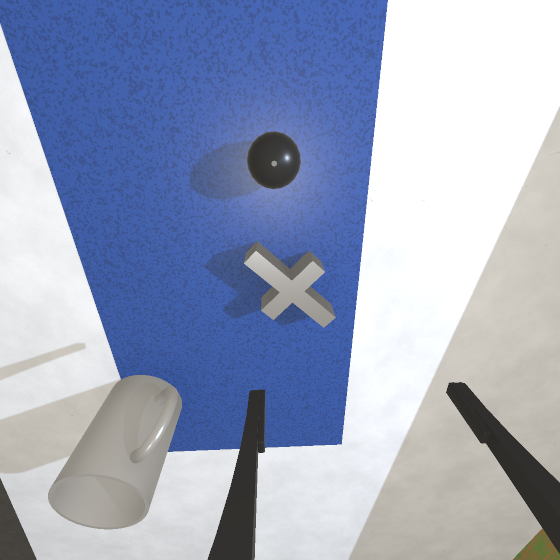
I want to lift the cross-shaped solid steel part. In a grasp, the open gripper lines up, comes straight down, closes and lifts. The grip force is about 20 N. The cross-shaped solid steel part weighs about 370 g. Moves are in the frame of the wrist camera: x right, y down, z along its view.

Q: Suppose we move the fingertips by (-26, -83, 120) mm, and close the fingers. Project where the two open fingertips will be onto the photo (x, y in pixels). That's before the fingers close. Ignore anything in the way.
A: (240, 235) and (332, 232)

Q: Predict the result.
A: The fingers miss it, and close on air.

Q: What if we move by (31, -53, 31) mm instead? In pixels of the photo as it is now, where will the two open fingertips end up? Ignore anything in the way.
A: (329, 266) and (474, 262)

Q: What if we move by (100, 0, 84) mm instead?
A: (416, 347) and (524, 343)
